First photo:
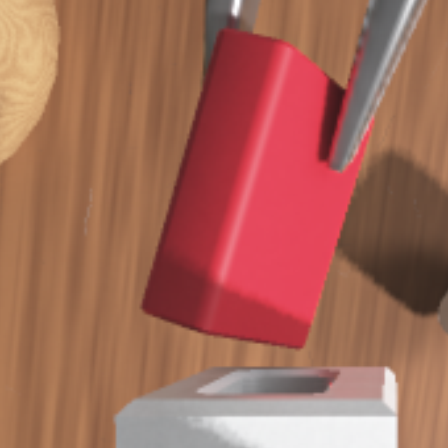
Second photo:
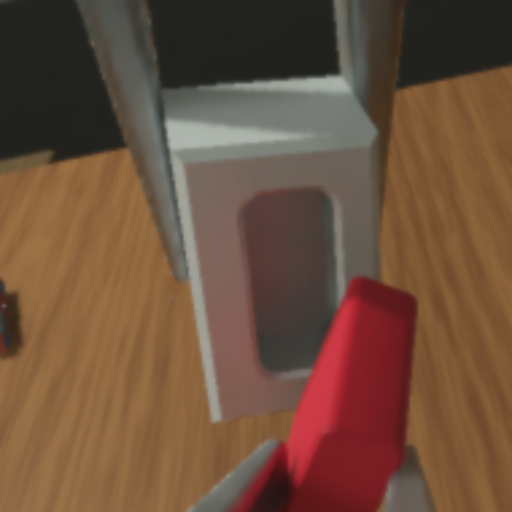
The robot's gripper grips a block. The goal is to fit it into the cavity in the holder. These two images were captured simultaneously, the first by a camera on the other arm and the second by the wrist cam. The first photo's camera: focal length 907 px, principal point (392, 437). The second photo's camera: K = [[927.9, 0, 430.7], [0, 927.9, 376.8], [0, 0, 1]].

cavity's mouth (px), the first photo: (276, 380)
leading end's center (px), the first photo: (228, 332)
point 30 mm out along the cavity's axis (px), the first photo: (272, 184)
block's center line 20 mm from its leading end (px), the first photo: (262, 218)
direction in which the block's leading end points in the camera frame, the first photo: [-0.31, 0.94, 0.13]
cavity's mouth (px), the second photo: (295, 289)
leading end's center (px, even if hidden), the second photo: (355, 356)
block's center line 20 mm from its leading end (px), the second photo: (344, 421)
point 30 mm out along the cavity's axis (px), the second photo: (325, 377)
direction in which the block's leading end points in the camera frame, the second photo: [0.03, -0.59, 0.81]
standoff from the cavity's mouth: 7.0 mm
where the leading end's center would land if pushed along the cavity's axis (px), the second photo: (348, 337)
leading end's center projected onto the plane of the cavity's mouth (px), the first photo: (229, 373)
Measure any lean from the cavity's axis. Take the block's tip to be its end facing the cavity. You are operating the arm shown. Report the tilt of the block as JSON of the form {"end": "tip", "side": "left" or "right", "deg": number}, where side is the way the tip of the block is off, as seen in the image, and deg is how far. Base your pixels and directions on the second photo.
{"end": "tip", "side": "right", "deg": 18}
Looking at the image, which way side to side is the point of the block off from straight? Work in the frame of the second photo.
Right
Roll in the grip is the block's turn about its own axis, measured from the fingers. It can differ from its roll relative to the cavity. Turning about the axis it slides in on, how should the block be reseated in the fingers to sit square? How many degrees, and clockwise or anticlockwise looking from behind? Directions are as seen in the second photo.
22 degrees anticlockwise
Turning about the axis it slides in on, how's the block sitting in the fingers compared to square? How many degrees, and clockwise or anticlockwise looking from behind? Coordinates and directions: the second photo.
22 degrees clockwise
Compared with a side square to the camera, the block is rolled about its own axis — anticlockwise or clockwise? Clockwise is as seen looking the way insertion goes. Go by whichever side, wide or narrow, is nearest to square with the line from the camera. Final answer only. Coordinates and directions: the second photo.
clockwise
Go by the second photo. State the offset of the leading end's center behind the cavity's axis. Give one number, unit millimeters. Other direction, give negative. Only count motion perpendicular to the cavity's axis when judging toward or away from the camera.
14.2
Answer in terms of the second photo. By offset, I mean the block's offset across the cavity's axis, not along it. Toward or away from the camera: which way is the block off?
Away from the camera
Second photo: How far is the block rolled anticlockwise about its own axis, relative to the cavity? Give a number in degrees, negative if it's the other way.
-22
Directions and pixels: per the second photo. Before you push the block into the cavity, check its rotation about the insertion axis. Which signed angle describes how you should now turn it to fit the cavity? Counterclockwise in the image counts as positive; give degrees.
+22°
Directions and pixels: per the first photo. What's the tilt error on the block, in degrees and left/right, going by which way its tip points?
18° left
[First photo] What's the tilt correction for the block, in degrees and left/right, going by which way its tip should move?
18° right
